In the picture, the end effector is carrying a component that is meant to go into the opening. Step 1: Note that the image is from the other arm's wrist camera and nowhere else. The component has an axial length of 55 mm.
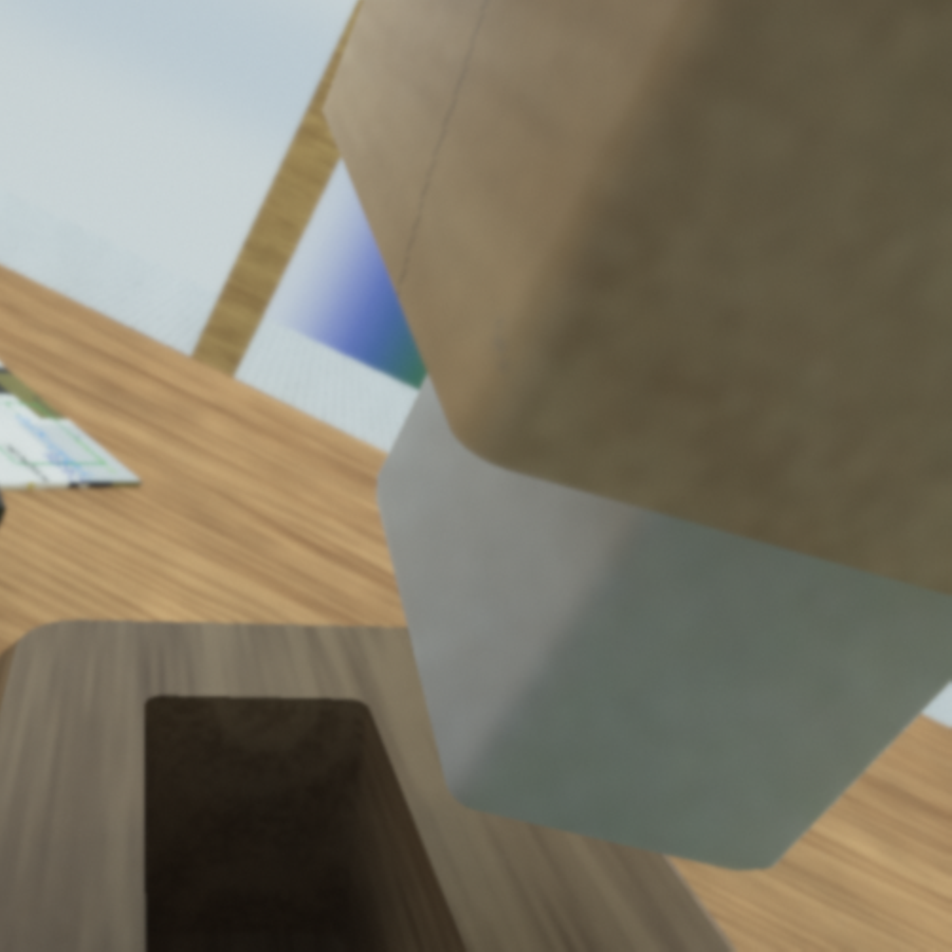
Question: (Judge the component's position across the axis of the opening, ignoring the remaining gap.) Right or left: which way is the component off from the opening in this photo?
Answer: It's off to the right.
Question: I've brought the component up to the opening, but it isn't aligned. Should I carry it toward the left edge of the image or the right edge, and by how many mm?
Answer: The left edge, 11 mm
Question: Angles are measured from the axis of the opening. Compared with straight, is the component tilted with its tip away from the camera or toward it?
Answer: It's tilted with its tip away from the camera.
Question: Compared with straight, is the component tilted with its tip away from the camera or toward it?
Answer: It's tilted with its tip away from the camera.
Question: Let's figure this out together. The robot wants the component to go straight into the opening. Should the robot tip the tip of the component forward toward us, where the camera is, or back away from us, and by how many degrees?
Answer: Forward toward us, 11 degrees.
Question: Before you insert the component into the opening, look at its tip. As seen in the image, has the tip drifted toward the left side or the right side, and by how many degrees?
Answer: The left side, 18 degrees
